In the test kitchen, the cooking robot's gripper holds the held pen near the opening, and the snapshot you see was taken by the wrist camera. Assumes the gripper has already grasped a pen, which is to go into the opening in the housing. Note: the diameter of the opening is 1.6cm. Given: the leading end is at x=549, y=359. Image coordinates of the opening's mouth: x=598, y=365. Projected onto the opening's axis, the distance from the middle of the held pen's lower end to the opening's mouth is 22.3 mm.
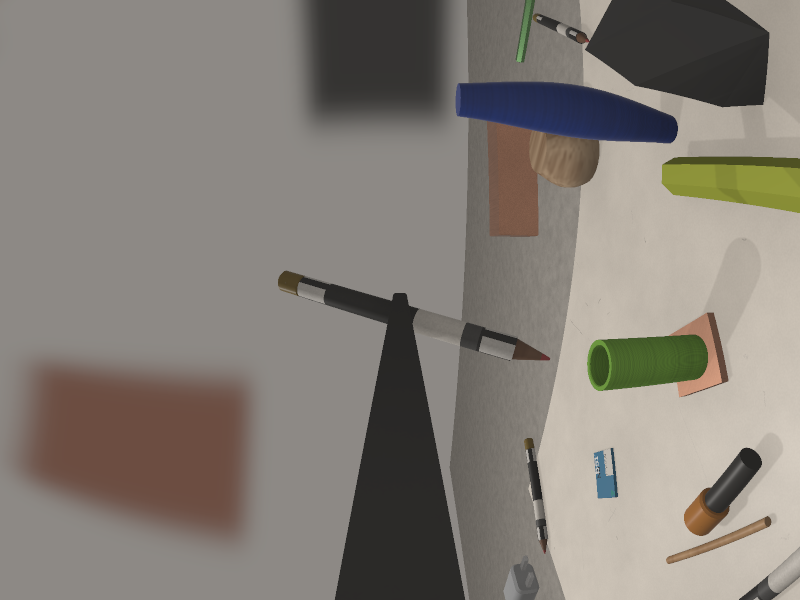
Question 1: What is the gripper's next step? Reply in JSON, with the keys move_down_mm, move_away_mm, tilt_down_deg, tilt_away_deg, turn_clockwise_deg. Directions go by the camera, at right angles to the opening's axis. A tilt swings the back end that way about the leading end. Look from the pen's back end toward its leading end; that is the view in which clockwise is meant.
{"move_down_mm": 3.4, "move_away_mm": 2.9, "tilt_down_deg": 18, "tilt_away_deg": -16, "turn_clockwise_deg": 0}
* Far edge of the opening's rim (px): x=589, y=365
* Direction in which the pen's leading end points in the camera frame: [0.92, 0.26, -0.31]
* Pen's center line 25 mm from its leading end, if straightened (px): x=484, y=361
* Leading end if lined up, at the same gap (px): x=547, y=368
